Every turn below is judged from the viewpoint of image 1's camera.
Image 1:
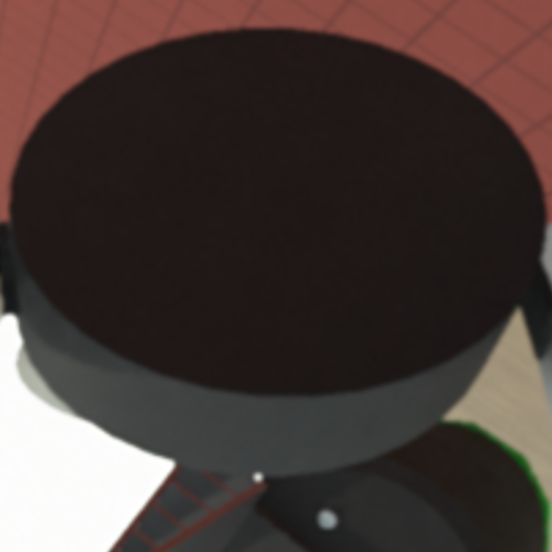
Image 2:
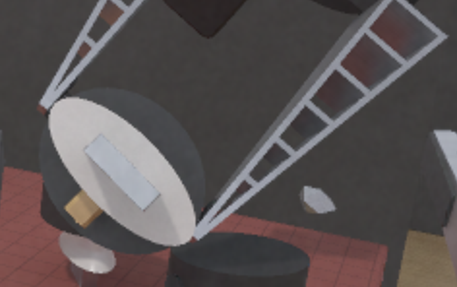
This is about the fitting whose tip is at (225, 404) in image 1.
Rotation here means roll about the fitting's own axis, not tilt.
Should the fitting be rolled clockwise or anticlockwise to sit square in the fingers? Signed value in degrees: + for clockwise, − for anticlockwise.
5
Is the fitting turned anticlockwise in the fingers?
yes
